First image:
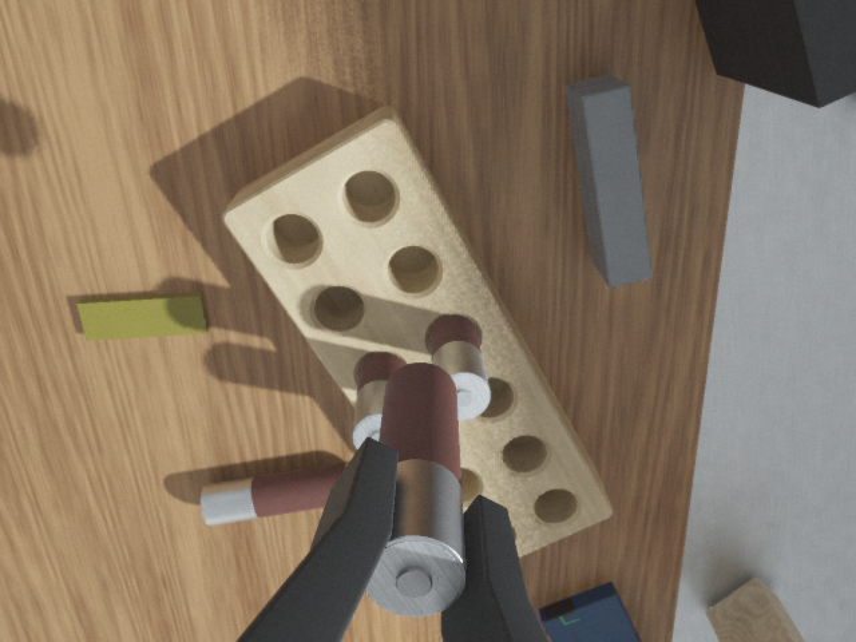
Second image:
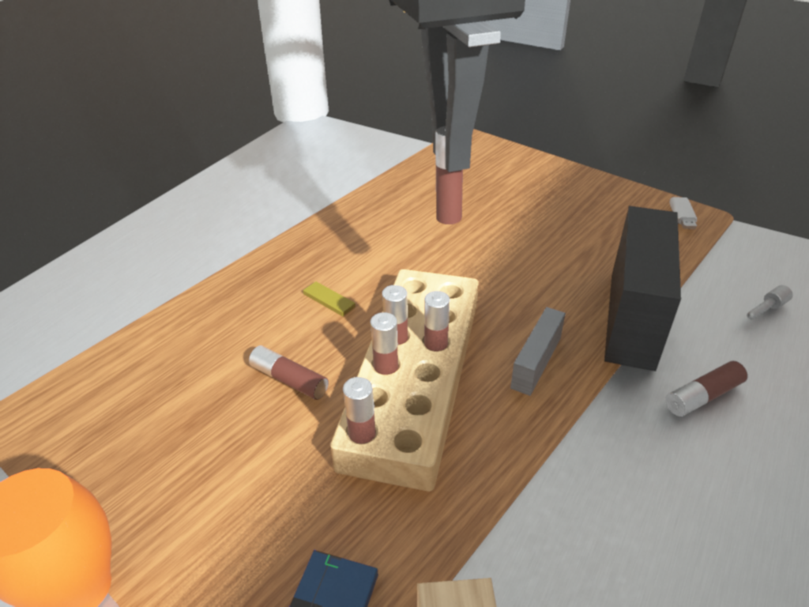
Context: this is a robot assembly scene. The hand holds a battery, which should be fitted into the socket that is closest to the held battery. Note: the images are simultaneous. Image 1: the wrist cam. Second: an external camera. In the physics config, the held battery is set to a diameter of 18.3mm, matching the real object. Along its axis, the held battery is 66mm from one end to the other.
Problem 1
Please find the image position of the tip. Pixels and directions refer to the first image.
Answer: (420, 393)

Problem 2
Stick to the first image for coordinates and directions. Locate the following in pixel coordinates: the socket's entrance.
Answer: (413, 271)

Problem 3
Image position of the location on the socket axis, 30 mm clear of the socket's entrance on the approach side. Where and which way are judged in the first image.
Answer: (415, 305)

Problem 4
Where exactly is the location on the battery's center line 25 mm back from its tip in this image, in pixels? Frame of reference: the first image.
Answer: (418, 449)

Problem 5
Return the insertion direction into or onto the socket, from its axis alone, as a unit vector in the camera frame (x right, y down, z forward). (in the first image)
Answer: [-0.04, -0.43, 0.90]

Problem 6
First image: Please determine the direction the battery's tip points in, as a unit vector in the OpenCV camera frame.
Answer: [0.01, -0.40, 0.91]

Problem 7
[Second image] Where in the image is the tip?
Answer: (448, 218)

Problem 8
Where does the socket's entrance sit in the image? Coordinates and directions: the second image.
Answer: (443, 314)

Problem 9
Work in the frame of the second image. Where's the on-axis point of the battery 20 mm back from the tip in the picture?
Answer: (449, 193)

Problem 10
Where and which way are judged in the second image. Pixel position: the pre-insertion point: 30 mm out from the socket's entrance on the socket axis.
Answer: (444, 285)

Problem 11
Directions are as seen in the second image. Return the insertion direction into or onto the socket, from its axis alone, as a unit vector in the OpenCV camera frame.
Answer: [0.02, 0.76, 0.65]

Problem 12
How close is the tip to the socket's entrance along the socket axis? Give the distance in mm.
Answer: 90 mm

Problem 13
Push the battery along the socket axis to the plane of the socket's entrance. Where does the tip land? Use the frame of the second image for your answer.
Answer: (445, 313)

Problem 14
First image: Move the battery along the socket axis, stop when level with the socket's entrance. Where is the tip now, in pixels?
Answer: (413, 265)

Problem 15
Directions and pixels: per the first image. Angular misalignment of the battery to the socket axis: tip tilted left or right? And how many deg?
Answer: right, 3°

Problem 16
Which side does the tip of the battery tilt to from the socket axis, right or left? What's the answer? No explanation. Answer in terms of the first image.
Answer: right

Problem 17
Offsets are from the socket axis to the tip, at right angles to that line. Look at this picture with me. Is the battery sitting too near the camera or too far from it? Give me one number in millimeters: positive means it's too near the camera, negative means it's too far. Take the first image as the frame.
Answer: +2 mm

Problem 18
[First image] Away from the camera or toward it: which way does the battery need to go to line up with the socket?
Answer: away

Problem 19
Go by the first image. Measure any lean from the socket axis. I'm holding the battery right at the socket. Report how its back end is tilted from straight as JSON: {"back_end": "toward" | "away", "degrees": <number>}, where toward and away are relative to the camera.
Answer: {"back_end": "toward", "degrees": 2}

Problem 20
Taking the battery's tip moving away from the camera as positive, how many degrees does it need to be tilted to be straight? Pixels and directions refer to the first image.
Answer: -2°

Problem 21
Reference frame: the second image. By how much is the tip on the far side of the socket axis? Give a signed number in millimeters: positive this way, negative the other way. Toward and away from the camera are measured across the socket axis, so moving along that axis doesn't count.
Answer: +2

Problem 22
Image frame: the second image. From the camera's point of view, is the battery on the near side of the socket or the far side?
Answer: The far side.

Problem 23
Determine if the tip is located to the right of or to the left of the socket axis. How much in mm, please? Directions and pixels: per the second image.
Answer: right, 1 mm

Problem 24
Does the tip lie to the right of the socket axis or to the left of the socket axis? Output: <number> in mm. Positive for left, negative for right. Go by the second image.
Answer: -1

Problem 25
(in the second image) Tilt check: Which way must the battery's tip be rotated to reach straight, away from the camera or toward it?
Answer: The tip must be rotated 3° away from the camera.

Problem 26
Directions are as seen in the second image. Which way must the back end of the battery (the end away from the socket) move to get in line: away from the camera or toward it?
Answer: Toward it
